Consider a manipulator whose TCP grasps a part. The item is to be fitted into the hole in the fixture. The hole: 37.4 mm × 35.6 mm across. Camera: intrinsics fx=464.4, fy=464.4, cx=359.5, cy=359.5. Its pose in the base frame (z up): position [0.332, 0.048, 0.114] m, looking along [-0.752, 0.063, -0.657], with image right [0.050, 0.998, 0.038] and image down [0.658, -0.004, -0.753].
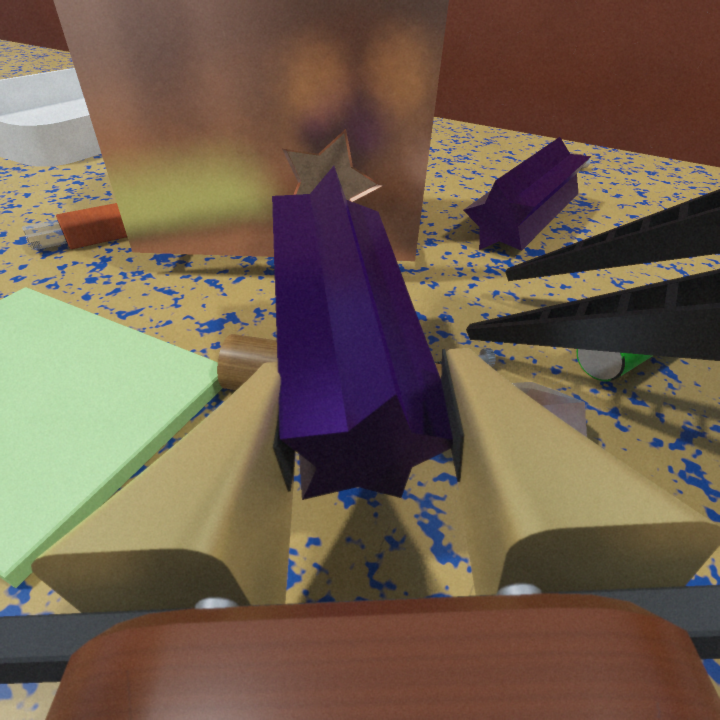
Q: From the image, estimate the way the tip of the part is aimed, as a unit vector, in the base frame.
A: [-0.99, -0.10, 0.06]
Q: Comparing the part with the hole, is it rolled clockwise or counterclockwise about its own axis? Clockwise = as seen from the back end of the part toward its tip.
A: counterclockwise
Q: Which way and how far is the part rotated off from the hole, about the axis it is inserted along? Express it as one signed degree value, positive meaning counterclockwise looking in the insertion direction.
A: +7°
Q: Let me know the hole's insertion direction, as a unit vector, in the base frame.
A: [-1.00, 0.04, 0.00]
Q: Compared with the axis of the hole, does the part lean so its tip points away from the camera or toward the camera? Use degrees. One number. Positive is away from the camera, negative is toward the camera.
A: -2
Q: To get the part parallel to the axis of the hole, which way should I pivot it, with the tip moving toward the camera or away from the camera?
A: away
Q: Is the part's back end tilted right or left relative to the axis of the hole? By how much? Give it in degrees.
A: right, 9°
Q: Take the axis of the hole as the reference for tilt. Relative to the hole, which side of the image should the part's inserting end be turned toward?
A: Right
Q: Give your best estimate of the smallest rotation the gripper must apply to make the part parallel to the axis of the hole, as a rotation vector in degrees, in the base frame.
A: [0, -3, -8]
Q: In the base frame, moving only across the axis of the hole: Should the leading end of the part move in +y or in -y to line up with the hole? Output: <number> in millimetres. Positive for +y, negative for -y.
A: 0.0
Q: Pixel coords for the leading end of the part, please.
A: (323, 220)
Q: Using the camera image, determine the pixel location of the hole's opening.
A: (328, 183)
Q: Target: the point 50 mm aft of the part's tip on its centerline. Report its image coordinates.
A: (341, 310)
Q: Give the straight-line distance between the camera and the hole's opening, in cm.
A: 19.8 cm
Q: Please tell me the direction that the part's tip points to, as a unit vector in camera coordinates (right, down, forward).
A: [-0.15, -0.69, 0.70]
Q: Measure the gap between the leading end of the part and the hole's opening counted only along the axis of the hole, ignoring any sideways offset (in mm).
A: 33.7 mm
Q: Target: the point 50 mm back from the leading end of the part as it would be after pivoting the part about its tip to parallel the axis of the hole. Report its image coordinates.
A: (313, 302)
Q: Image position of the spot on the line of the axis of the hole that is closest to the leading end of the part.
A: (323, 220)
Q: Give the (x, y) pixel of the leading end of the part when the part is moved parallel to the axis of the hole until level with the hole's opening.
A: (328, 183)
